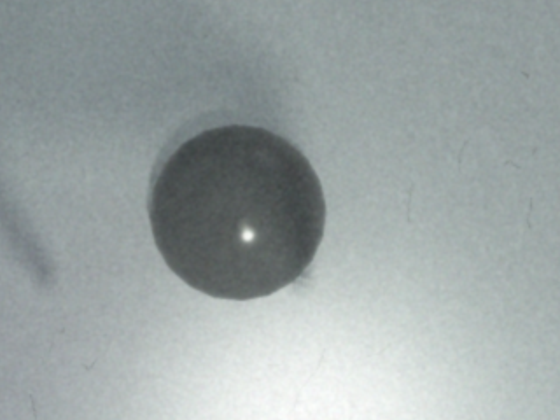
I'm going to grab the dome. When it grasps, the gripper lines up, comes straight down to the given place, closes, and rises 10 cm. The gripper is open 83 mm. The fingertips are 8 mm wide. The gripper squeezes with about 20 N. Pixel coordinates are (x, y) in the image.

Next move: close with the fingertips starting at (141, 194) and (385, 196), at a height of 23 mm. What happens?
It slips out of the fingers as they lift.
